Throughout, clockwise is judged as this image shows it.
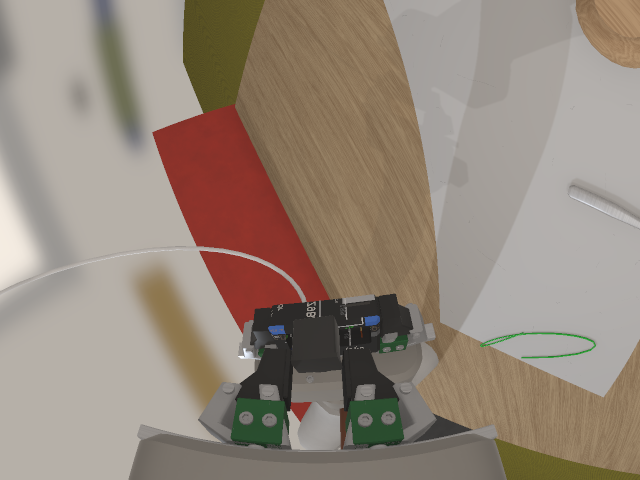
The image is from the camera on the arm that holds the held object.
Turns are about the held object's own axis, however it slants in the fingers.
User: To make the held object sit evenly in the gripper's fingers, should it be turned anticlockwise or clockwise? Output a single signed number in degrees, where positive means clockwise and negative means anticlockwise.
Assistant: 13
